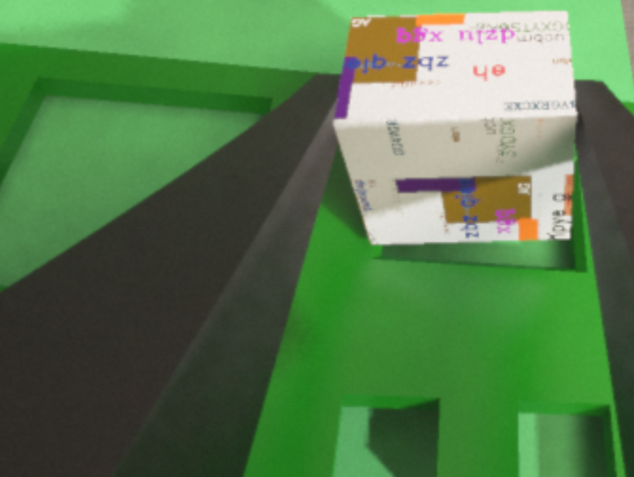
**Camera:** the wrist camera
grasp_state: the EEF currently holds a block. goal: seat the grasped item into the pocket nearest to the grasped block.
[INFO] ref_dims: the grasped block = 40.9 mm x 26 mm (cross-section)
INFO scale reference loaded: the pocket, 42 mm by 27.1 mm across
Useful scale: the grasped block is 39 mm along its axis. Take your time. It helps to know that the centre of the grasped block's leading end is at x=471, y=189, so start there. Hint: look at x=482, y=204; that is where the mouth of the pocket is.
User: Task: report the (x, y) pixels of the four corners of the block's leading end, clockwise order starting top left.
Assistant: x=383, y=145, x=562, y=140, x=569, y=238, x=371, y=244
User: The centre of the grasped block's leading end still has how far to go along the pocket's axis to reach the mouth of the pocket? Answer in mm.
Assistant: 5.8 mm
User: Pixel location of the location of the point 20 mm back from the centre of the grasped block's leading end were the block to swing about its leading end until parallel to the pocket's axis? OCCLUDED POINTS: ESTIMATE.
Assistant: x=483, y=131
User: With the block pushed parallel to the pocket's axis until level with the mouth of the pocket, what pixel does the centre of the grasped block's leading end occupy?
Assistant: x=468, y=204
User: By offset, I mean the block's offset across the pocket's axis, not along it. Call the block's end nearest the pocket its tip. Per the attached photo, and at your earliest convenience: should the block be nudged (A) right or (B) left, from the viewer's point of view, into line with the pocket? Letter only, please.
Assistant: A
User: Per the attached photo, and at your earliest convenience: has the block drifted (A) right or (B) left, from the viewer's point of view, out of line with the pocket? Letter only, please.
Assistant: B
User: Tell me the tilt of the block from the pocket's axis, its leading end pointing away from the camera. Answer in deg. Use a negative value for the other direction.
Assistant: +2
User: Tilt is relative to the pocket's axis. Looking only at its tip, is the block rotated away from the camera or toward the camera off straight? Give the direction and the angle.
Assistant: Away from the camera, 2°
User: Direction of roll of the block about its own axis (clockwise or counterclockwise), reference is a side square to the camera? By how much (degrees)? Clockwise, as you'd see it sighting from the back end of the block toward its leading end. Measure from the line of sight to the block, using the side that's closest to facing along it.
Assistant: 7 degrees clockwise
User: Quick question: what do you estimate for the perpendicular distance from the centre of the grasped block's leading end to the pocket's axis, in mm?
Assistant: 3.0
